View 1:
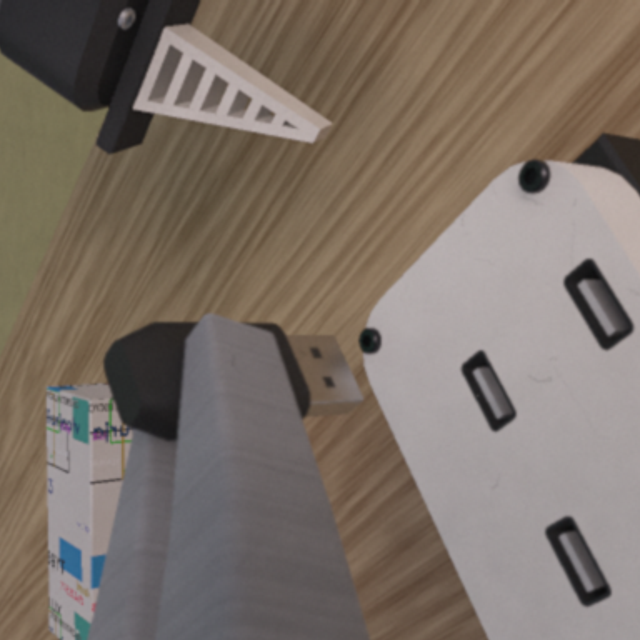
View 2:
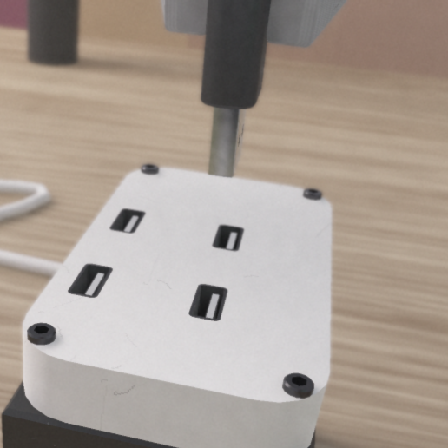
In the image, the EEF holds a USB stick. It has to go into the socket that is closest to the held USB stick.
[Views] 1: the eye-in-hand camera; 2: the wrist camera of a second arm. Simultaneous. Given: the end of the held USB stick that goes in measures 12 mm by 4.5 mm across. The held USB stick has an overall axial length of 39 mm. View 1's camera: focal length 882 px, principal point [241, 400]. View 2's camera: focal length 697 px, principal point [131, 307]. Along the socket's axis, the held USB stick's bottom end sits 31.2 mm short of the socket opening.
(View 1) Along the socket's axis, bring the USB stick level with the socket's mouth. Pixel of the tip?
[476, 365]
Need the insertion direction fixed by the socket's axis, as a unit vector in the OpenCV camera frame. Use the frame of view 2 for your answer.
[-0.07, 0.85, 0.53]
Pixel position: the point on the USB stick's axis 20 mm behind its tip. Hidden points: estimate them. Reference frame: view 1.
[238, 378]
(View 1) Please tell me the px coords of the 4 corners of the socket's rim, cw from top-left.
[463, 368], [481, 352], [514, 414], [494, 429]
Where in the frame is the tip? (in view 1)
[341, 374]
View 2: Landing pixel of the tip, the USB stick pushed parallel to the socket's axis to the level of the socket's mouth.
[203, 313]
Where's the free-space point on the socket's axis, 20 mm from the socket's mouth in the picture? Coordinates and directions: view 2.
[221, 212]
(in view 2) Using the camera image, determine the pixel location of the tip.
[224, 165]
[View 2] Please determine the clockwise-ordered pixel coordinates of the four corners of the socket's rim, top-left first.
[201, 285], [225, 289], [216, 319], [191, 314]
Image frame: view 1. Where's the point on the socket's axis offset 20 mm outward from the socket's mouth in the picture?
[405, 398]
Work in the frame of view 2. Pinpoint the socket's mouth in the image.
[208, 301]
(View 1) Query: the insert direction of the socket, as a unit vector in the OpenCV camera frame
[0.82, -0.06, 0.56]
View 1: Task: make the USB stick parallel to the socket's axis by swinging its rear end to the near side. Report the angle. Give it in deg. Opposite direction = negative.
-2
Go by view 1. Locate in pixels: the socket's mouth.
[488, 390]
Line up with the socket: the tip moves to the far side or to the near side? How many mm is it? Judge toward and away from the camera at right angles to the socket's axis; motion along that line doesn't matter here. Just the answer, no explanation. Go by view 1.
2.1 mm to the near side
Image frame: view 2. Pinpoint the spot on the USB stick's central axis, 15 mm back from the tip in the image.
[233, 78]
